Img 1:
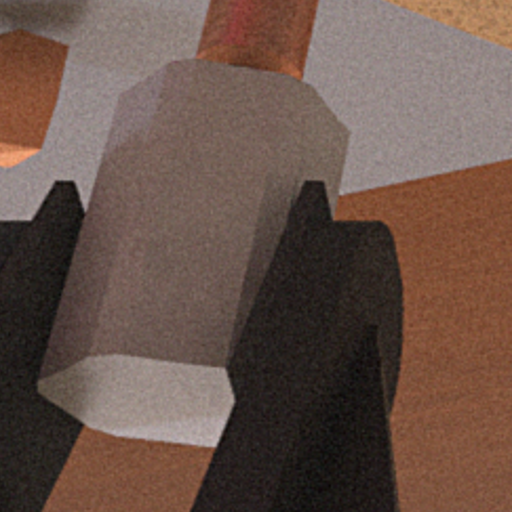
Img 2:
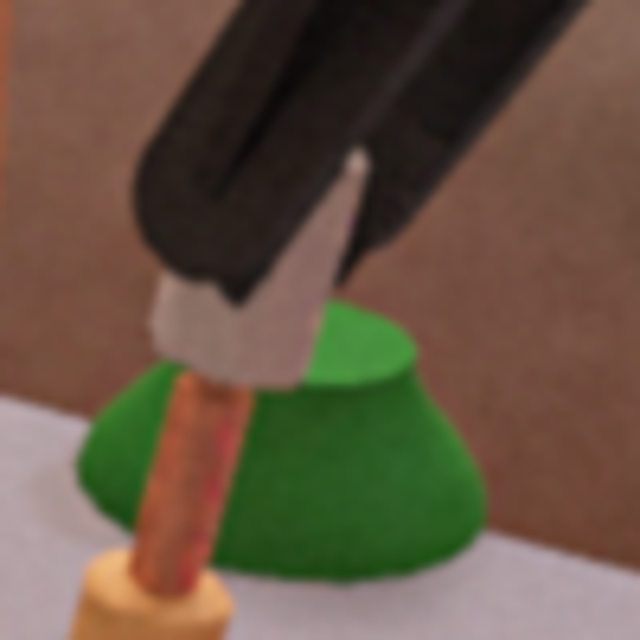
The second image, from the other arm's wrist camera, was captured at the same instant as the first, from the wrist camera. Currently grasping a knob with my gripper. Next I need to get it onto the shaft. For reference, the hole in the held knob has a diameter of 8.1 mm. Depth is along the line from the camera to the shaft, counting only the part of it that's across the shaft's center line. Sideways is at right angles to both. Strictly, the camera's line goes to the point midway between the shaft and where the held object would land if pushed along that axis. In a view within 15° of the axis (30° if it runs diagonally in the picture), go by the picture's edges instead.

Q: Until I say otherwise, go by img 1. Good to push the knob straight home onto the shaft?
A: Yes. It's lined up and straight, so guide it straight on.
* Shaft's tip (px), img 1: (245, 84)
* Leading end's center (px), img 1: (237, 116)
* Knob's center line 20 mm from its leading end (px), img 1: (176, 371)
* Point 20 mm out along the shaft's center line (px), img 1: (187, 333)
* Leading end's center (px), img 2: (226, 354)
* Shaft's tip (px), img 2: (217, 380)
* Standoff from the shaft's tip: 2.9 mm
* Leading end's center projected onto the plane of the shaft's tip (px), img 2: (218, 380)
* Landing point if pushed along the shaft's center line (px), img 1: (245, 83)
